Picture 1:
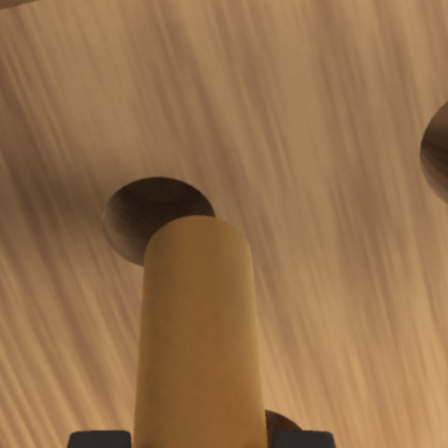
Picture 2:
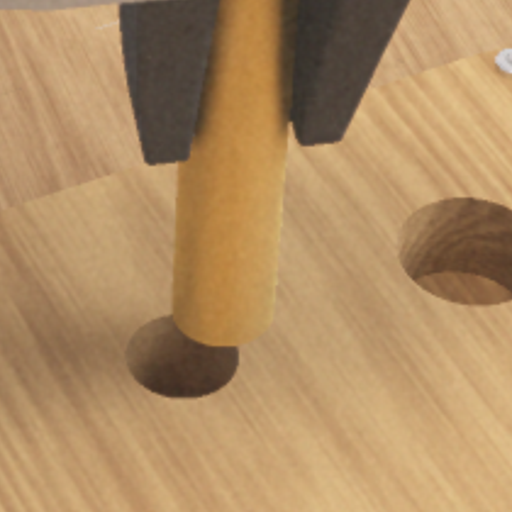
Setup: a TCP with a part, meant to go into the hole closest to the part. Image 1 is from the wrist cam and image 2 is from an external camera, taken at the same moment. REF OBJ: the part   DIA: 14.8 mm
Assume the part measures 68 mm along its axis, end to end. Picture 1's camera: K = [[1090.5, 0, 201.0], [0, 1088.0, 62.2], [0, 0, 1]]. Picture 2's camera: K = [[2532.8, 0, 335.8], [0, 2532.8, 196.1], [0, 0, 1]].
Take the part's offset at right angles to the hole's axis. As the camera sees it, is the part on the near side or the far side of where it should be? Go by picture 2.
the far side
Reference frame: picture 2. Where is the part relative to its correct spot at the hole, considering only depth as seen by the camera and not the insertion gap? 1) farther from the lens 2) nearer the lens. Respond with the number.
1
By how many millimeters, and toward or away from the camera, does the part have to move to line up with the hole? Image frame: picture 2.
1.6 mm toward the camera.
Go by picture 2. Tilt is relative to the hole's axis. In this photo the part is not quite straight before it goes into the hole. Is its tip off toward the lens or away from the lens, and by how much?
Toward the lens, 2°
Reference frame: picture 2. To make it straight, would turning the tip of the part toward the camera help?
No
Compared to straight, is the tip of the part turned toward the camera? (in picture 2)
Yes
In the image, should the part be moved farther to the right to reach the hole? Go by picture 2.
No
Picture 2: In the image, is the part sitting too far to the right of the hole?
Yes
